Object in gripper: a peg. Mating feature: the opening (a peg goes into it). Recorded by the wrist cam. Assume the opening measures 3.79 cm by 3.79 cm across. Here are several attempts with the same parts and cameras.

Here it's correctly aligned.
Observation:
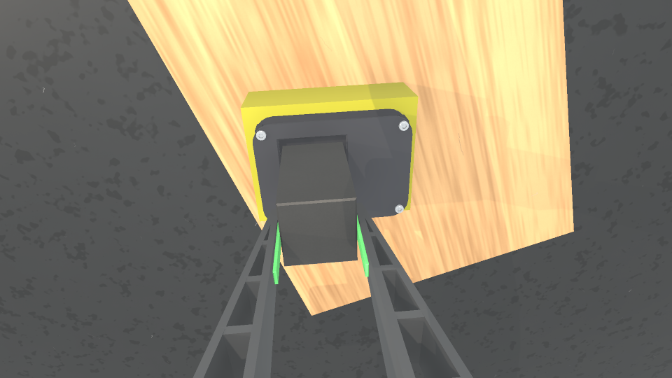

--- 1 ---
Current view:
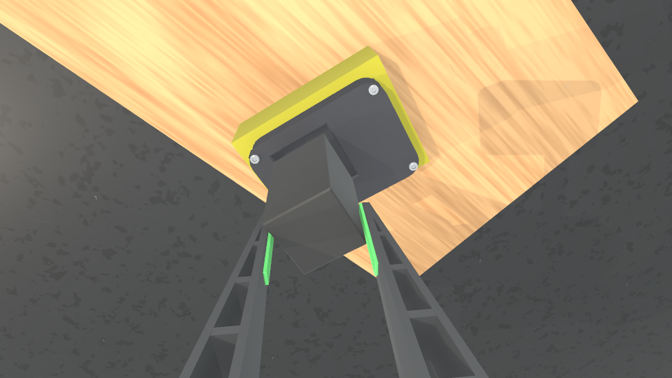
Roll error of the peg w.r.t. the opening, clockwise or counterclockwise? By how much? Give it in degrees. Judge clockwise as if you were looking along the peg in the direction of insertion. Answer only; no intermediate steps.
0.0°
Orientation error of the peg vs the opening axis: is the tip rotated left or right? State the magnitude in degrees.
0.4° right
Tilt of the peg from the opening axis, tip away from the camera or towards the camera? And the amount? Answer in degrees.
0.1° away
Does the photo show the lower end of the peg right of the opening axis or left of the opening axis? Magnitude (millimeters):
1.1 mm left
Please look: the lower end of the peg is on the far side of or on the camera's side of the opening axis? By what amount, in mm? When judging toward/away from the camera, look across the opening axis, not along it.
2.0 mm to the camera's side
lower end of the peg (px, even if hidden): (313, 170)
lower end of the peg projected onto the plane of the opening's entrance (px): (313, 163)
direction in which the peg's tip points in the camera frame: [-0.06, -0.48, 0.88]

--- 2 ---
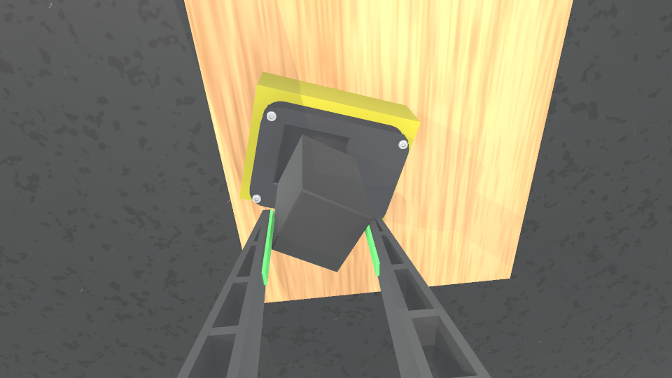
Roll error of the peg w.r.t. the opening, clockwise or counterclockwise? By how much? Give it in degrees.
13.2° clockwise
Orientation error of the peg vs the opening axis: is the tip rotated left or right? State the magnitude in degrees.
0.0°
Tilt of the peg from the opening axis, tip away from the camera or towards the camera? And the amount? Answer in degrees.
0.0°
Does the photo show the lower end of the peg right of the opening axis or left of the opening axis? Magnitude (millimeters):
2.8 mm right
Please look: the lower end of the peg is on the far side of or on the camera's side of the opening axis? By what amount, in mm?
0.5 mm to the far side
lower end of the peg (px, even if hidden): (316, 170)
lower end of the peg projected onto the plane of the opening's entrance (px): (315, 162)
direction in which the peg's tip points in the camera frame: [-0.07, -0.48, 0.88]

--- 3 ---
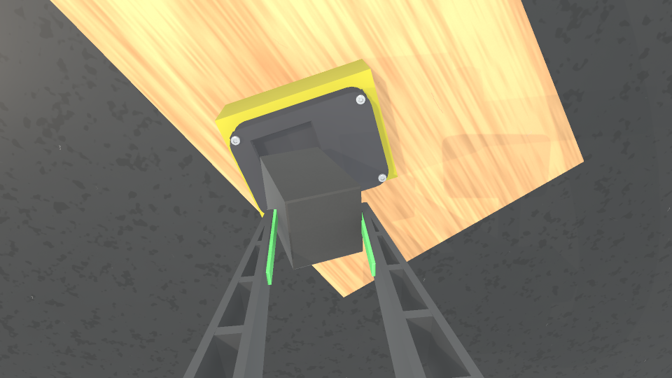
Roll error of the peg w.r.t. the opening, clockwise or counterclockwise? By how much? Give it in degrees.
14.8° clockwise
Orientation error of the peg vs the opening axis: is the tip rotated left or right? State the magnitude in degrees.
14.9° left
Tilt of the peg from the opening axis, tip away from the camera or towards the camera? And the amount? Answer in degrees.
7.2° away
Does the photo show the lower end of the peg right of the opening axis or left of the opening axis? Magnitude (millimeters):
0.9 mm right
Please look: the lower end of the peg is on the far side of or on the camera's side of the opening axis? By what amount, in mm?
2.0 mm to the far side
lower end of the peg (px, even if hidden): (292, 178)
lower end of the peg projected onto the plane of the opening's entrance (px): (293, 162)
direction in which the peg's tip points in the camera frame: [-0.33, -0.36, 0.87]

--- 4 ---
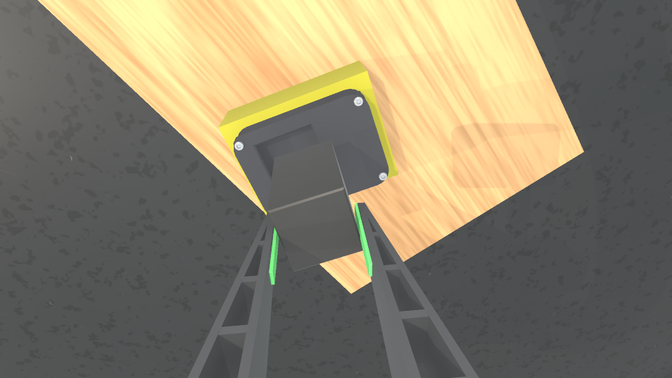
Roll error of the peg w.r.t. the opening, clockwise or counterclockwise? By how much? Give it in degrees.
3.2° clockwise
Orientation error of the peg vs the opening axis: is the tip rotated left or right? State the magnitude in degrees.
1.1° left
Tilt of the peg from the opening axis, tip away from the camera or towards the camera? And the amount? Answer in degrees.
3.3° away
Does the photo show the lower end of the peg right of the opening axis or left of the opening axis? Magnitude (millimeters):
10.7 mm right
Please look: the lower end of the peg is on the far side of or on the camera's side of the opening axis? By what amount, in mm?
4.6 mm to the camera's side
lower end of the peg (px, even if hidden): (311, 173)
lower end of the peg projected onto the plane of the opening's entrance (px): (310, 155)
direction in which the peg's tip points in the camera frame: [-0.09, -0.43, 0.90]

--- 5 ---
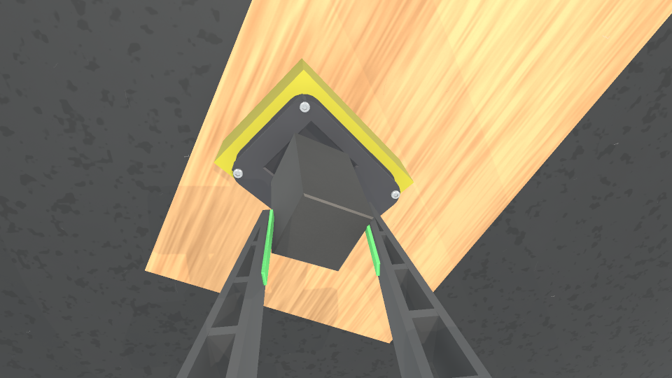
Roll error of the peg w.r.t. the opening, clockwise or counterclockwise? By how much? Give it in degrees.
19.7° counterclockwise
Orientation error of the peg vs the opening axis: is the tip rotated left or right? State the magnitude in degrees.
2.4° left
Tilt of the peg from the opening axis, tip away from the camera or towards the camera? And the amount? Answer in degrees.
2.9° towards
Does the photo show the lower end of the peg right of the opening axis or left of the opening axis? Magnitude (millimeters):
1.2 mm left
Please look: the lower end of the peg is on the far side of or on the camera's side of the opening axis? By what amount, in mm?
1.4 mm to the camera's side
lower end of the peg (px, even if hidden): (309, 167)
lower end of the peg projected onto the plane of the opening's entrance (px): (308, 164)
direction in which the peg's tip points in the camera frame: [-0.14, -0.52, 0.84]
